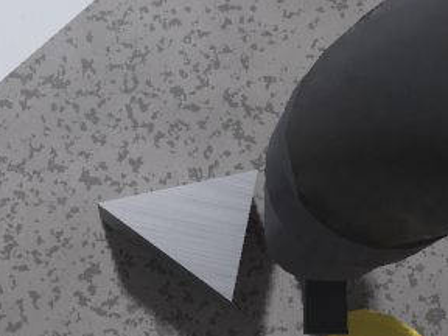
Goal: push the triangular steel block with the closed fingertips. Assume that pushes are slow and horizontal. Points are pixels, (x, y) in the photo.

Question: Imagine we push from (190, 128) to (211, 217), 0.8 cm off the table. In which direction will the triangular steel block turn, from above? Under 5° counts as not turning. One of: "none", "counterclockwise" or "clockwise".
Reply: clockwise
